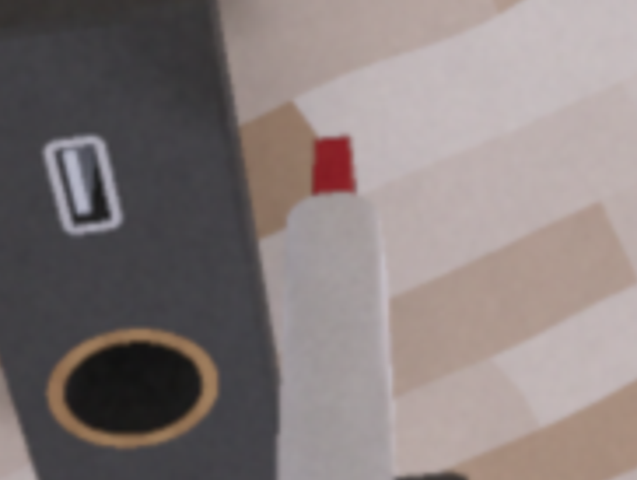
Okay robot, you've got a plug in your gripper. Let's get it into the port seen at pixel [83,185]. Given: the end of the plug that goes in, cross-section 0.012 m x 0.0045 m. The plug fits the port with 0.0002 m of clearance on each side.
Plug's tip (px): (336, 174)
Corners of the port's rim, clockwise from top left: (52, 148), (95, 142), (113, 221), (72, 227)
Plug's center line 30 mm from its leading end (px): (338, 379)
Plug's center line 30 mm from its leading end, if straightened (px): (364, 375)
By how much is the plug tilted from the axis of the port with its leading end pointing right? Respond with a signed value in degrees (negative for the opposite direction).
+5
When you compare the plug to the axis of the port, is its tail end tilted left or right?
Left
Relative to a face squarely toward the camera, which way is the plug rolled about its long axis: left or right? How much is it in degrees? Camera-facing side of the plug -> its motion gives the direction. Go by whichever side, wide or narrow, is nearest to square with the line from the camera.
Left, 5°
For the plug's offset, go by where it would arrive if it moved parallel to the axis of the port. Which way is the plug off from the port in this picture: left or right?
right
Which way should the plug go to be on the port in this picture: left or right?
left
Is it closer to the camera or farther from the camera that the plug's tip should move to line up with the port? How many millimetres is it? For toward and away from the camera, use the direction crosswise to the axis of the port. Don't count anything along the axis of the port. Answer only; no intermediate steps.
Farther, 3.8 mm
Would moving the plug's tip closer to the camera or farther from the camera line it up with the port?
Farther
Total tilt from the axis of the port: 5°
